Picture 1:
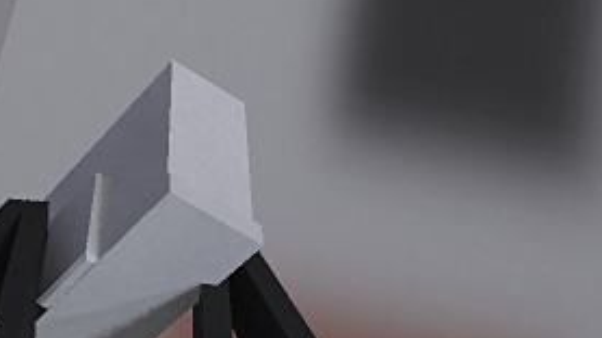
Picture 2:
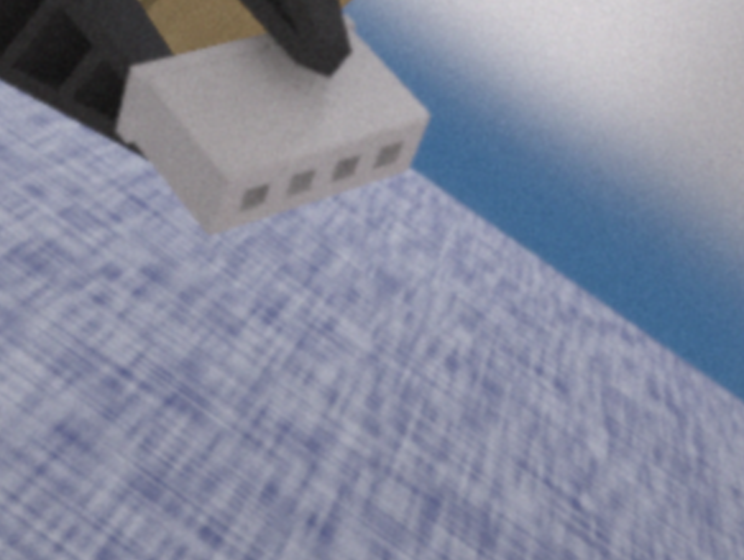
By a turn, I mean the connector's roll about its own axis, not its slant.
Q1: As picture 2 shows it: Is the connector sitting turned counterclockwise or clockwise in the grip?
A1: Counterclockwise
